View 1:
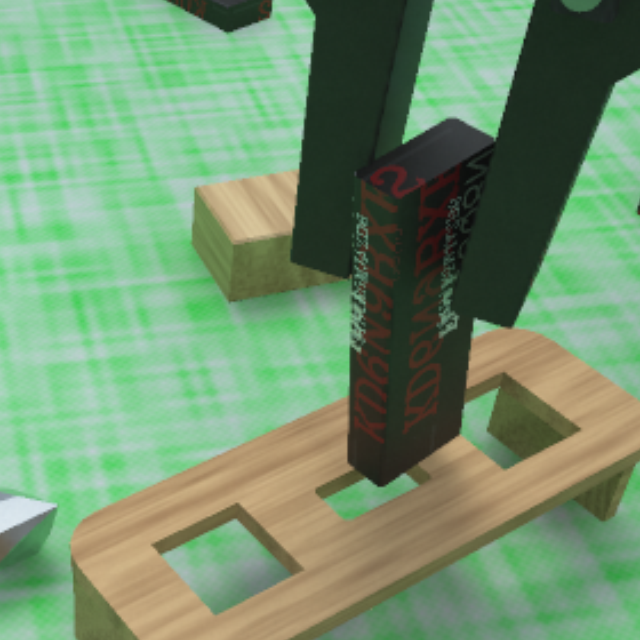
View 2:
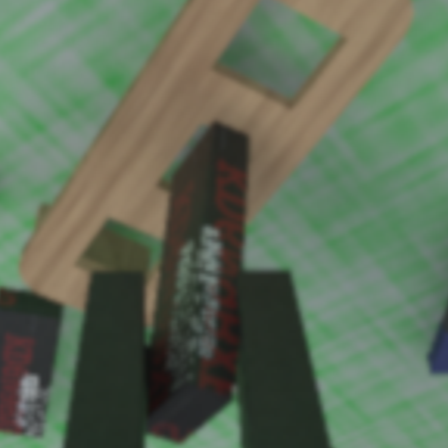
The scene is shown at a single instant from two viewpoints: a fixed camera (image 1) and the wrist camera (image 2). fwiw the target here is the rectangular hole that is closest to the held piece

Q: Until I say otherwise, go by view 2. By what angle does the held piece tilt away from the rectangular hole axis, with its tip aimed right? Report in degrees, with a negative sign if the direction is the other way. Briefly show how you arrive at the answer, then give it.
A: Tip at (210, 157)
50 mm back along its center line: (186, 390)
If it were straight, that would be at (216, 369)
The difference has a component of 29.8 px left
At about 6.68 px/mm, that's 29.8 / 6.68 = 4.5 mm
Its tail end leans asin(4.5 / 50) = 5° that way, so its tip points right
=> +5

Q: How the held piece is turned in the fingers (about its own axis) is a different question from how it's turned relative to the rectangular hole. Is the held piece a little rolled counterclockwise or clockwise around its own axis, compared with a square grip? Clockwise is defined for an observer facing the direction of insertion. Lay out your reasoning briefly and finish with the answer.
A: Across its tip, its midline runs from (191, 149) to (229, 165)
Square in the fingers, that would run from (188, 156) to (231, 158)
So it's rolled about 27° clockwise
=> Clockwise

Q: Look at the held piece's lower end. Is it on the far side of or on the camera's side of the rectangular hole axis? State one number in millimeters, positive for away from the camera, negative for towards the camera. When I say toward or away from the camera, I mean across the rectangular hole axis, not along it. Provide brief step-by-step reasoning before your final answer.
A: View 2: tip at (210, 157), rectangular hole at (196, 163)
View 1: tip at (404, 446), rectangular hole at (373, 484)
Let g be the gap along the axis, d the offset away from view 2's camera, and s the offset to the right in view 2
s ≈ 2.7 mm
In view 2 it looks -1.2 mm out along the axis: 0.63 g + 0.78 d - 0.01 s = -1.2
In view 1 it looks 6.8 mm out along the axis: 0.72 g - 0.68 d - 0.1 s = 6.8
Solving: g = 4.8 mm, d = -5.4 mm
=> -5.4

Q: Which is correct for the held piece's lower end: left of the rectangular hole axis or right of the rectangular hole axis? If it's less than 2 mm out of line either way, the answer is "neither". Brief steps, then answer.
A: Tip at (210, 157), rectangular hole at (196, 163)
Gap along the axis ≈ 4.8 mm
Pushed straight in, it lands at (209, 141)
Its miss has a component of 14.2 px right
Scale that way ≈ 5.23 px/mm
Offset = 14.2 / 5.23 = 2.7 mm
=> Right

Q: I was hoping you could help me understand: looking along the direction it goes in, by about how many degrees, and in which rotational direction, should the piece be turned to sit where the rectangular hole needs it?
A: 3° clockwise

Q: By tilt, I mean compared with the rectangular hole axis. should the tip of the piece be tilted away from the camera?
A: yes

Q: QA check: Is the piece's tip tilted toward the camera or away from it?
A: The tip is tilted 6° toward the camera.

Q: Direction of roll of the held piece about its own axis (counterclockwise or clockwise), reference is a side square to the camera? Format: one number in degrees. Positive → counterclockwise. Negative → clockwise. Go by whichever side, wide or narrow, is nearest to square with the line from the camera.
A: -24
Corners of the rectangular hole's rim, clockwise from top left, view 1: (312, 489), (398, 447), (433, 478), (346, 522)
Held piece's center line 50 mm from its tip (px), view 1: (422, 186)
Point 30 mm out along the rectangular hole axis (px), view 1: (404, 335)
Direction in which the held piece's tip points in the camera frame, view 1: [0.13, 0.67, 0.73]
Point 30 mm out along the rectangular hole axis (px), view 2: (197, 275)
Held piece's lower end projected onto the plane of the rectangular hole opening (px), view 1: (399, 468)
